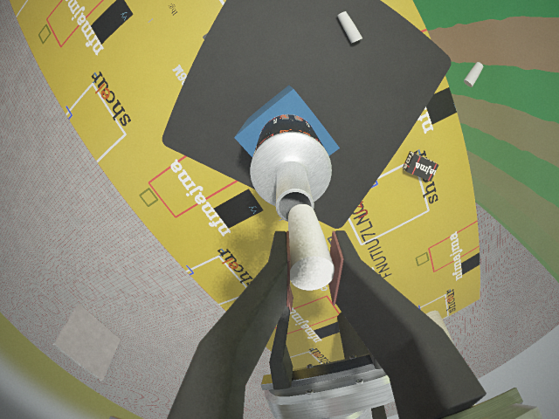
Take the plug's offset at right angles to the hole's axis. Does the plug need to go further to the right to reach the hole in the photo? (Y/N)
N

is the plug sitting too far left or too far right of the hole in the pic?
too far right

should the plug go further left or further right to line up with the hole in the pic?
further left

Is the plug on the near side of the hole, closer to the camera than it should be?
No
